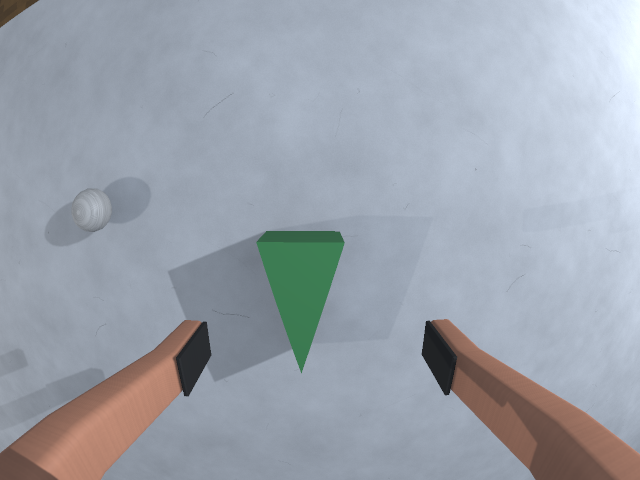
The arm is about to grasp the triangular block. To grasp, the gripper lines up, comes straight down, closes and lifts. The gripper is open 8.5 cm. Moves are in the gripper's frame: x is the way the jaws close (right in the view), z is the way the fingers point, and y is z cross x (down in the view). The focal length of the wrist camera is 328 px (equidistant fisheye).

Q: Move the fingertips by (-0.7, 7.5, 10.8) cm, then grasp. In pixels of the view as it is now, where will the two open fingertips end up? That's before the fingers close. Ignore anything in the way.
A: (253, 359) and (362, 359)

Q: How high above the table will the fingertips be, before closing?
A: 2.0 cm

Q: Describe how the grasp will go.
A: It's held firmly, and lifts cleanly.

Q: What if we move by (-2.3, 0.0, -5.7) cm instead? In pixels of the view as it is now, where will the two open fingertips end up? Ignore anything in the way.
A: (80, 418) and (397, 448)

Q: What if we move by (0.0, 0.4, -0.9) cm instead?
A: (203, 358) and (429, 357)

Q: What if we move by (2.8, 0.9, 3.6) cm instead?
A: (286, 323) and (450, 318)

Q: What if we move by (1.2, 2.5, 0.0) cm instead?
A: (244, 391) and (441, 385)

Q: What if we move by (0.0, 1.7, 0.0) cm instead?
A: (214, 374) and (418, 373)

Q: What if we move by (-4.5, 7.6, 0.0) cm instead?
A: (154, 452) and (311, 469)

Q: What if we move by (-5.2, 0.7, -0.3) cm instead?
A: (104, 346) and (292, 362)

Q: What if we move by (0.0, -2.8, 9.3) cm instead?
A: (249, 231) and (382, 230)
